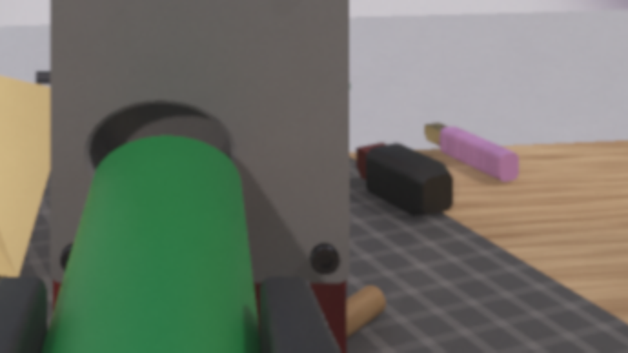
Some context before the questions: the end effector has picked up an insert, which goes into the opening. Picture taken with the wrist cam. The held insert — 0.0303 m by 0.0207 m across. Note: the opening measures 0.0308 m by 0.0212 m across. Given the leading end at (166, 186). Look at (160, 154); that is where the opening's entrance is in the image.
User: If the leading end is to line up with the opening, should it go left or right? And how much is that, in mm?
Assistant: left, 2 mm

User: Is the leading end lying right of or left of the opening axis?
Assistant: right

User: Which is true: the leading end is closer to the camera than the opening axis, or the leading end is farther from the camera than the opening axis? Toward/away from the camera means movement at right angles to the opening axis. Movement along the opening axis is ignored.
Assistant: farther

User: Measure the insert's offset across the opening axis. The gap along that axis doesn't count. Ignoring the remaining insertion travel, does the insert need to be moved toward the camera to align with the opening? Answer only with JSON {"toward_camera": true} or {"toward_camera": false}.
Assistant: {"toward_camera": true}

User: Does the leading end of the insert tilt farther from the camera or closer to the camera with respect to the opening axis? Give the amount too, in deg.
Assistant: closer, 0.1 deg
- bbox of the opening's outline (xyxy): [89, 105, 230, 202]
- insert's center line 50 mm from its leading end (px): (155, 313)
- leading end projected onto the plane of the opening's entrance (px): (168, 166)
